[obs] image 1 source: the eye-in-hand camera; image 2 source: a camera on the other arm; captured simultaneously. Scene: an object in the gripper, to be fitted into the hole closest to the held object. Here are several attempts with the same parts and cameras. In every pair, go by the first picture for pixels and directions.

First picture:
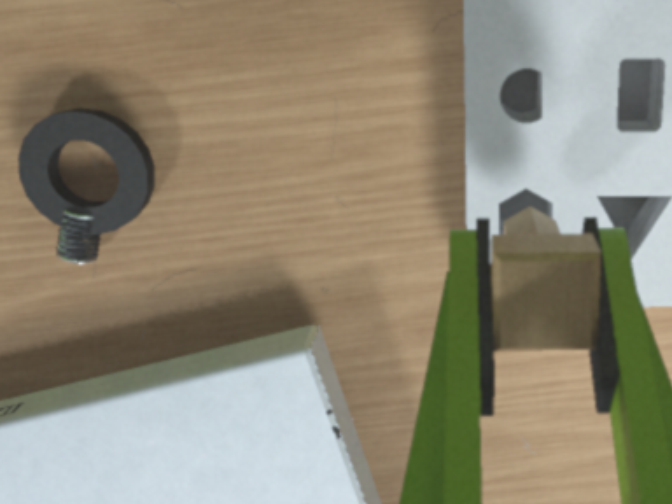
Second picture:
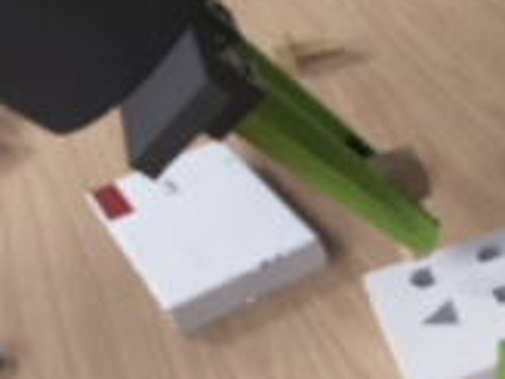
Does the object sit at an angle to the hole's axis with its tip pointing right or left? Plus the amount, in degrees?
0°
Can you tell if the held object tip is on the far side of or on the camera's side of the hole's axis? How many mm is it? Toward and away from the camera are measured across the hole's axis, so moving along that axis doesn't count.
0.0 mm
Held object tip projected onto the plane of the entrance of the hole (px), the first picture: (525, 218)

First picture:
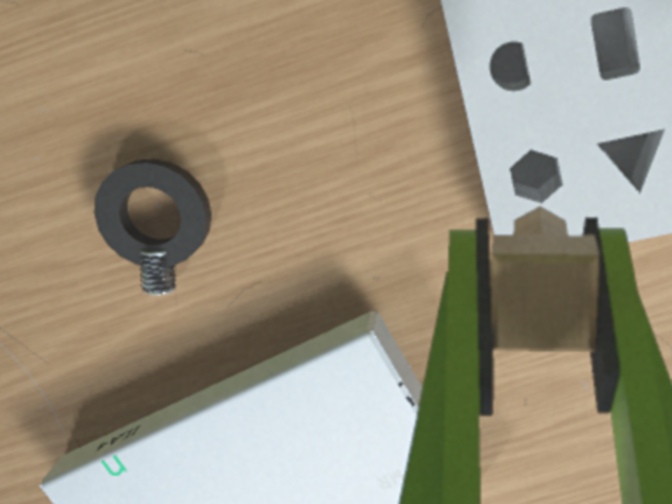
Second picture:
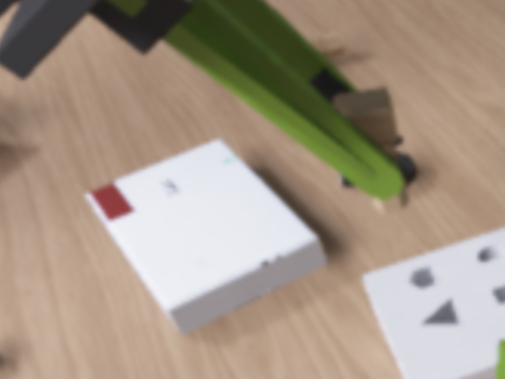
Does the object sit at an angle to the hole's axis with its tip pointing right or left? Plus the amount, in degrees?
Right, 3°
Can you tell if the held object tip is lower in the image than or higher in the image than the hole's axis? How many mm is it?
Lower, 3.6 mm
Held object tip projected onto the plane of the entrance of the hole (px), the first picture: (529, 193)

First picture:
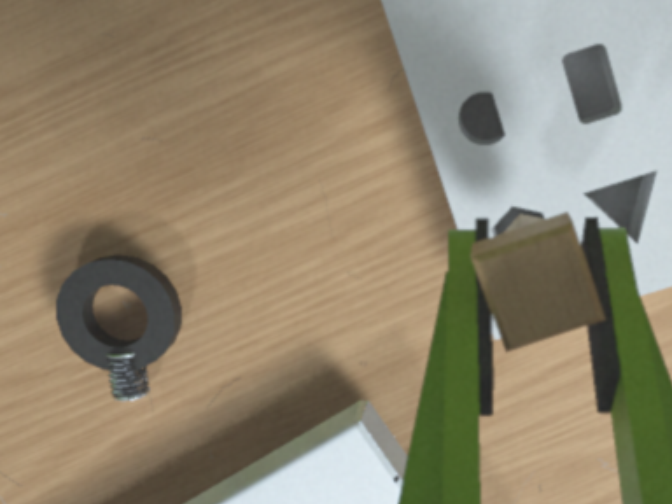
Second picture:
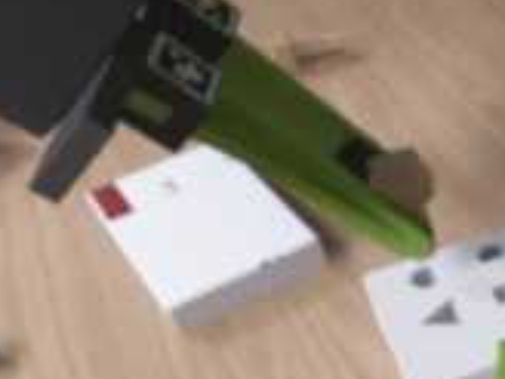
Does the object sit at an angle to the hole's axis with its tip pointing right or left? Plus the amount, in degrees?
0°
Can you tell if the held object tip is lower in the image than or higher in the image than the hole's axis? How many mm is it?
Higher, 1.0 mm
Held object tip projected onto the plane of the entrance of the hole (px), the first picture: (527, 230)

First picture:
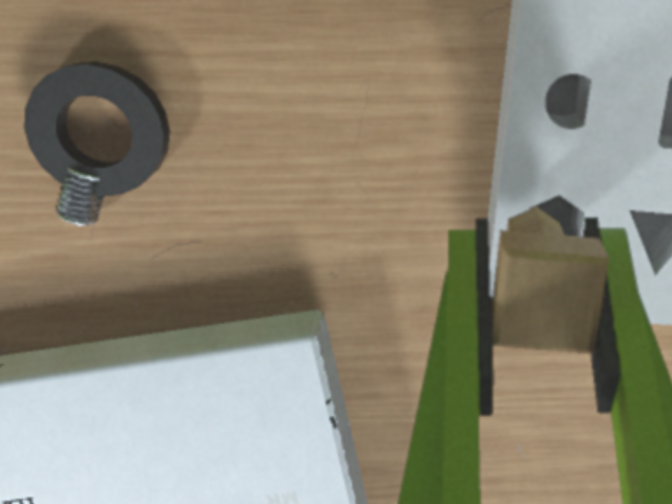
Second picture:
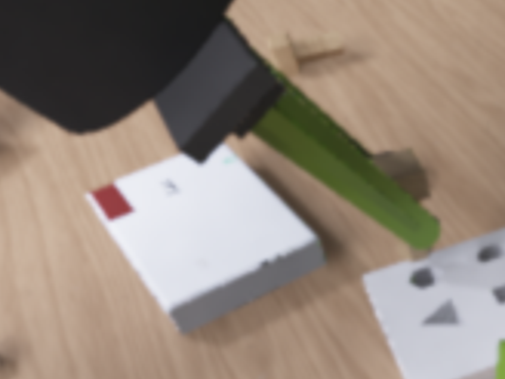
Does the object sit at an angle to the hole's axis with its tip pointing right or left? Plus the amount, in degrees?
Right, 1°
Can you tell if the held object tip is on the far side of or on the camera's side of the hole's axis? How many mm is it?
Camera's side, 2.1 mm
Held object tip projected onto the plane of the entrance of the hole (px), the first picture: (528, 223)

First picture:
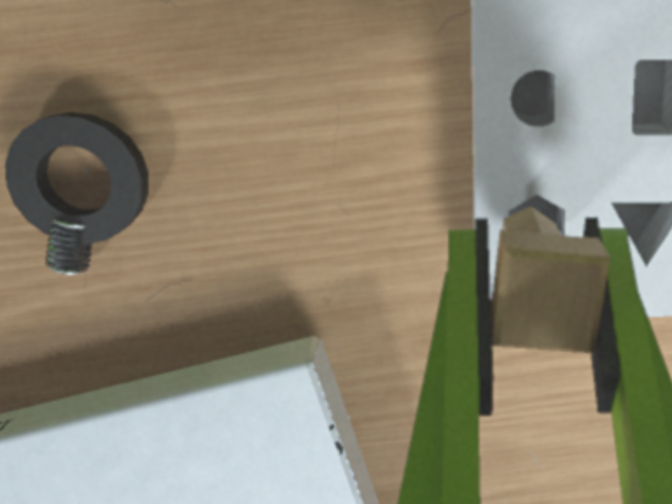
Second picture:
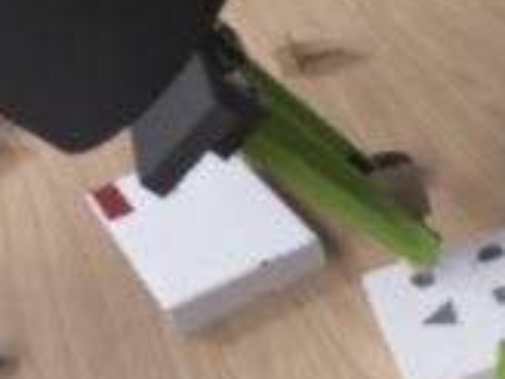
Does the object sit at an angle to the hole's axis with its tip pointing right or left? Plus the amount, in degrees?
Left, 1°
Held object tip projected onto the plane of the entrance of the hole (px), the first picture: (525, 228)
